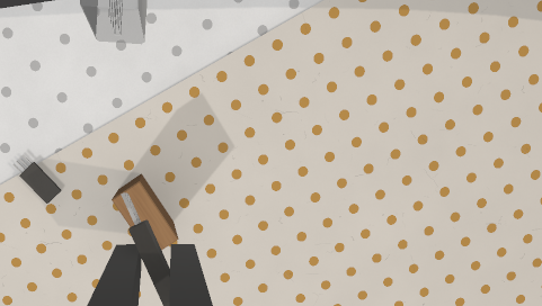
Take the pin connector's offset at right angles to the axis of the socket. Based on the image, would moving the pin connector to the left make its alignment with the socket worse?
No
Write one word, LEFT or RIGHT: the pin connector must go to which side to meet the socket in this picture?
LEFT
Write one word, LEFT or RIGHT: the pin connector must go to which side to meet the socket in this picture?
LEFT
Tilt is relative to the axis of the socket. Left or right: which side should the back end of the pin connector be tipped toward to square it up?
Left
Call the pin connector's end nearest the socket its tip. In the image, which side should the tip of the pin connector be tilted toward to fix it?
Right
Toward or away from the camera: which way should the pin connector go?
Toward the camera
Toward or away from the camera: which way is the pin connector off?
Away from the camera
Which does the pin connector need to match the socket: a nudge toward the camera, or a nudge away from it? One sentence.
It needs a nudge toward the camera.
